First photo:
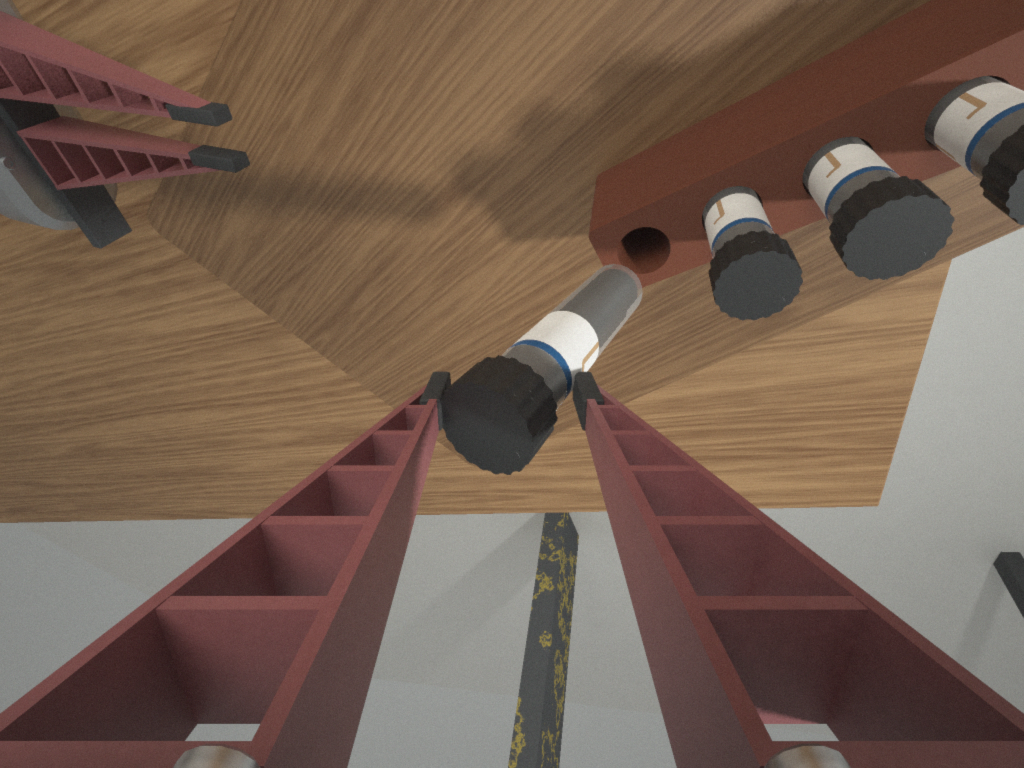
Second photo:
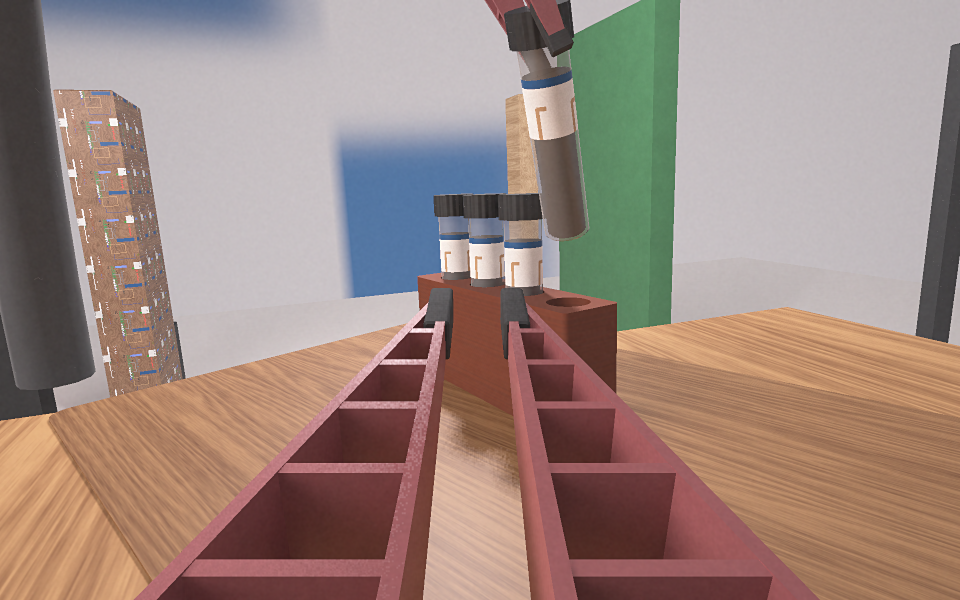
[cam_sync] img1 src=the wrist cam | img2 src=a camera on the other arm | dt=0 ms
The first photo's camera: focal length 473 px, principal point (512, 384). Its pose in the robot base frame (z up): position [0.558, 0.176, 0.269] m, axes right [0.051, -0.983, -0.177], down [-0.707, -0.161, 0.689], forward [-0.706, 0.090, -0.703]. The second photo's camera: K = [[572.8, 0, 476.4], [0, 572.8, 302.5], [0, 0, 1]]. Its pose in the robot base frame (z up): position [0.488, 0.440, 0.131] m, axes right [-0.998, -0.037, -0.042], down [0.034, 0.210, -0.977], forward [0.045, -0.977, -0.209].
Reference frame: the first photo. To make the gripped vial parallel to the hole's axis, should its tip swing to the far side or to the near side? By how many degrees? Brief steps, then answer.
Tip at (616, 290)
50 mm back along its center line: (565, 343)
If it were straight, that would be at (612, 375)
The difference has a component of 26.2 px to the near side
At about 2.39 px/mm, that's 26.2 / 2.39 = 11.0 mm
Its tail end leans asin(11.0 / 50) = 13° that way, so its tip points to the far side
So: 13° to the near side
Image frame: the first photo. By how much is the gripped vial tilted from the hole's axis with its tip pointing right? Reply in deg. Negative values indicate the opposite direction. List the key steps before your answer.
Tip at (616, 290)
50 mm back along its center line: (565, 343)
If it were straight, that would be at (612, 375)
The difference has a component of 45.3 px left
At about 3.17 px/mm, that's 45.3 / 3.17 = 14.3 mm
Its tail end leans asin(14.3 / 50) = 17° that way, so its tip points right
So: 17
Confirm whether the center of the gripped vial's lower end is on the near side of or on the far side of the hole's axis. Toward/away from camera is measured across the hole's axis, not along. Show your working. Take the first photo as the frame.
The first photo: tip at (616, 290), hole at (643, 251)
The second photo: tip at (567, 232), hole at (568, 301)
Let g be the gap along the axis, d the offset away from the first photo's camera, and s the offset to the right in the first photo
s ≈ -11.2 mm
In the first photo it looks 13.7 mm out along the axis: 0.48 g + 0.88 d + 0.05 s = 13.7
In the second photo it looks 34.0 mm out along the axis: 0.98 g + 0.07 d + 0.2 s = 34.0
Solving: g = 37.3 mm, d = -4.1 mm
So: near side
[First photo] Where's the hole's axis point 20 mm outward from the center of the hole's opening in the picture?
(644, 274)
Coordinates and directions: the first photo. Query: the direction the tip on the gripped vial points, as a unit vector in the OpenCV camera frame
[0.48, -0.48, 0.73]
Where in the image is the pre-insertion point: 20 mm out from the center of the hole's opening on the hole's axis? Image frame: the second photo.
(567, 263)
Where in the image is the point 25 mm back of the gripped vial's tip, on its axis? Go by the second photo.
(560, 183)
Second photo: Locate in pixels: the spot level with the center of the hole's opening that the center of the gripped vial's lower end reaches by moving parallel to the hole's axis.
(568, 307)
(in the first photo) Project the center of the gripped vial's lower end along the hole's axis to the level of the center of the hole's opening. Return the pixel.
(617, 244)
